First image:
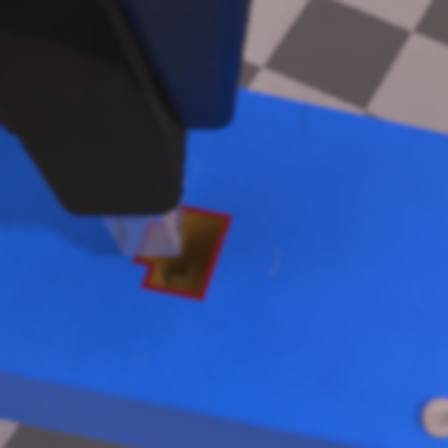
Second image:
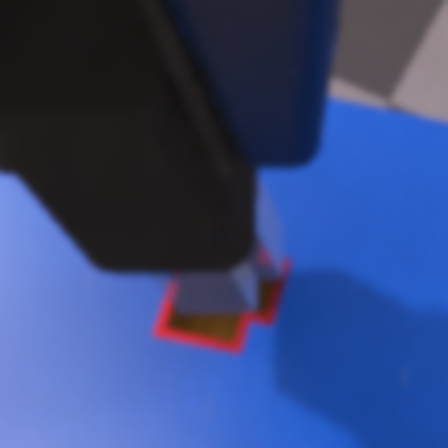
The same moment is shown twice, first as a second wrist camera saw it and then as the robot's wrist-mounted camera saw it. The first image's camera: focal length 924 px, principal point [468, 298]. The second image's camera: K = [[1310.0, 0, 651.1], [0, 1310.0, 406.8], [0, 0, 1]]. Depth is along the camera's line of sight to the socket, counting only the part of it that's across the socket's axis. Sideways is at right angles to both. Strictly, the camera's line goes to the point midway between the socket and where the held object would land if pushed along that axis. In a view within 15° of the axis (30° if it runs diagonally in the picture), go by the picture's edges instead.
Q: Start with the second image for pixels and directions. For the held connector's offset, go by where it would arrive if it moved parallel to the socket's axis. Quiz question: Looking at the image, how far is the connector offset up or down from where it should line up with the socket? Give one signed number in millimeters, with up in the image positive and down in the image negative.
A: -0.7 mm
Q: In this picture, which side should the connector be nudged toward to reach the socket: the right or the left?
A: It should be nudged toward the left.
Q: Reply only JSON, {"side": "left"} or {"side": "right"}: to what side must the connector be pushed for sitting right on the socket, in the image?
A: {"side": "left"}
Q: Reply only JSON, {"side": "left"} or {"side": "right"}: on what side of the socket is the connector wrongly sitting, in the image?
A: {"side": "right"}
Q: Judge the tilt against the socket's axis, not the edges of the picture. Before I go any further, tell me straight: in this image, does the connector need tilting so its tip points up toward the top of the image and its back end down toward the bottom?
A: Yes
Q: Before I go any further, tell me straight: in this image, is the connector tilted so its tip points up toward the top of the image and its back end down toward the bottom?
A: No
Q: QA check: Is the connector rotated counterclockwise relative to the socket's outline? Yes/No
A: Yes
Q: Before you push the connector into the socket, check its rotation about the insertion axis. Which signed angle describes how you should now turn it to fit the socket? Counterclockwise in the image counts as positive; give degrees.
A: -13.5°
